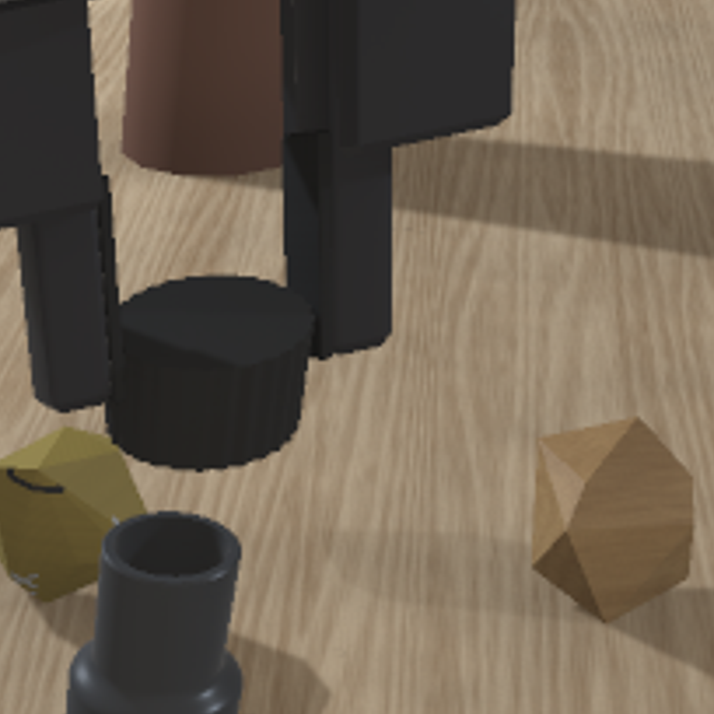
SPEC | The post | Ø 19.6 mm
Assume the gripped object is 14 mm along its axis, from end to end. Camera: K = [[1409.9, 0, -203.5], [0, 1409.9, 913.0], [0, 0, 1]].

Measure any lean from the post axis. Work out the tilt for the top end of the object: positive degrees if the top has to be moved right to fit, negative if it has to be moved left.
+3°

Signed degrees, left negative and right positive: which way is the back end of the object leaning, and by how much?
-3°

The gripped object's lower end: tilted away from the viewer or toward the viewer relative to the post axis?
away

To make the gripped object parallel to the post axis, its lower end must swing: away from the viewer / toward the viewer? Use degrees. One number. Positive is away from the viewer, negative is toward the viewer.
-3
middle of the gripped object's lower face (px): (201, 419)
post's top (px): (171, 545)
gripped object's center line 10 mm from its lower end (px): (207, 348)
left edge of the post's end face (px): (101, 541)
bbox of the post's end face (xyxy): [101, 510, 241, 583]
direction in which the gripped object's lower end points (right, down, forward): [0.14, 0.66, 0.74]
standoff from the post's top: 19.3 mm
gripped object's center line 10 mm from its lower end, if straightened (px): (211, 346)
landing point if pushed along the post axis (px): (184, 547)
